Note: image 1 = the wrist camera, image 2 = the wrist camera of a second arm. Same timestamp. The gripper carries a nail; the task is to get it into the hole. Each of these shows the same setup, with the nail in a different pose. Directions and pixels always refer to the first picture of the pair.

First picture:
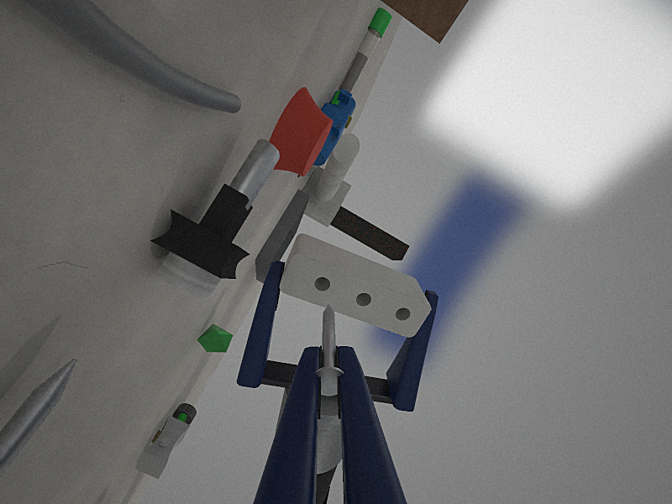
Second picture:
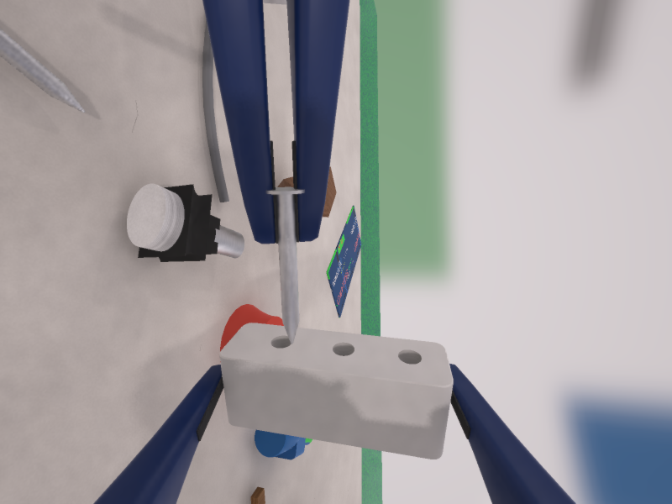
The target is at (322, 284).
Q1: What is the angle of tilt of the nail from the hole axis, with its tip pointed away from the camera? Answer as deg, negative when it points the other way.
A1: 2
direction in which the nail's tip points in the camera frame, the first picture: [-0.03, -0.36, 0.93]

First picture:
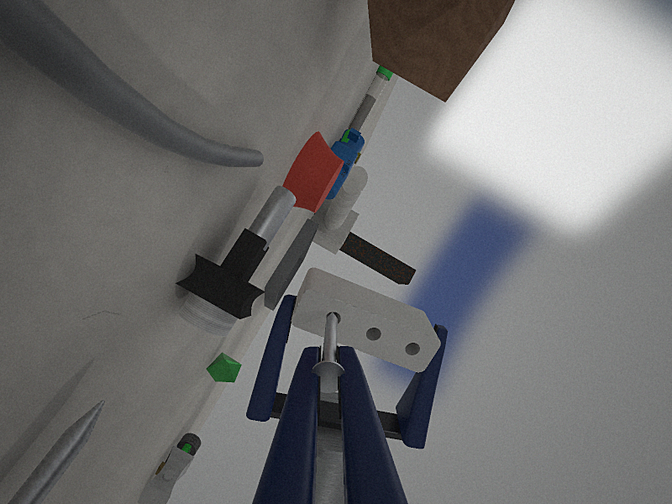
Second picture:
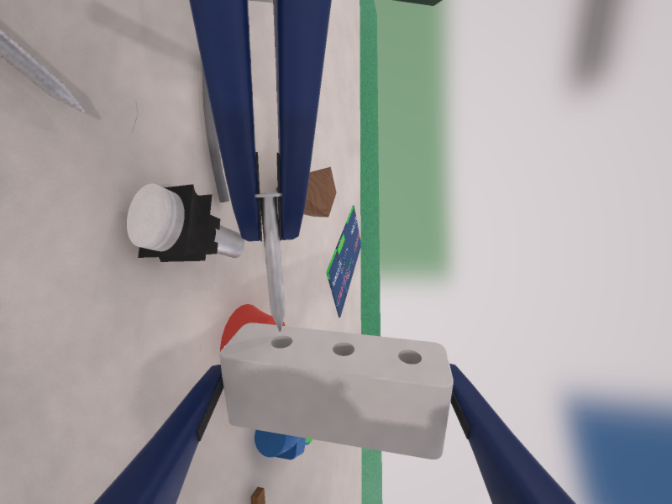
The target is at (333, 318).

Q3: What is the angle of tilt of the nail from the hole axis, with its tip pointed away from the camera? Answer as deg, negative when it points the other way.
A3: 5
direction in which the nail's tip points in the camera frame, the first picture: [0.02, -0.24, 0.97]
